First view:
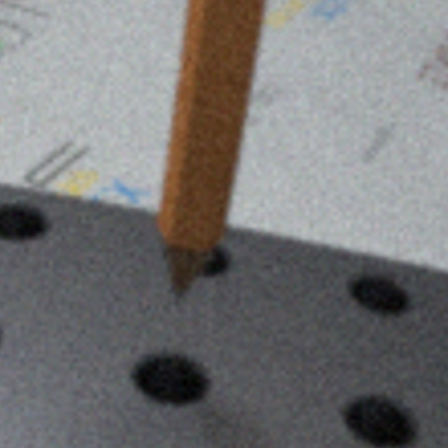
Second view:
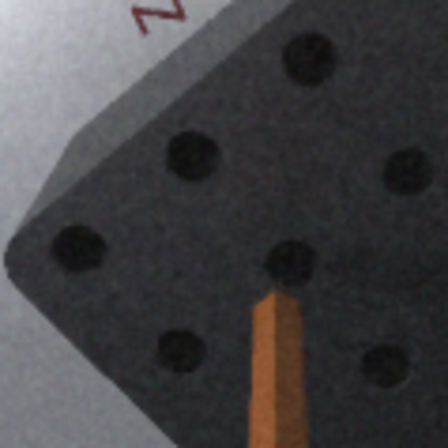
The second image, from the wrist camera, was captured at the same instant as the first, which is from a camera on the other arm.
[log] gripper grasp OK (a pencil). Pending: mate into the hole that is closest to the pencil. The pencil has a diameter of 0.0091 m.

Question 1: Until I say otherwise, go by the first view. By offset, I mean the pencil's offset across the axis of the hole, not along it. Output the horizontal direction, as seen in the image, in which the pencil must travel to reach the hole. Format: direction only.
right
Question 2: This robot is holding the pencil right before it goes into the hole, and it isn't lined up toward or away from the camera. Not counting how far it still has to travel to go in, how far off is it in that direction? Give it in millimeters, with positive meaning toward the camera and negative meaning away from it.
-3.3 mm
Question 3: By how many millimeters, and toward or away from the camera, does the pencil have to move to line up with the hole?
3.3 mm toward the camera.
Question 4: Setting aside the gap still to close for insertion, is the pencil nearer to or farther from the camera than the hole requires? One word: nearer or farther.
farther
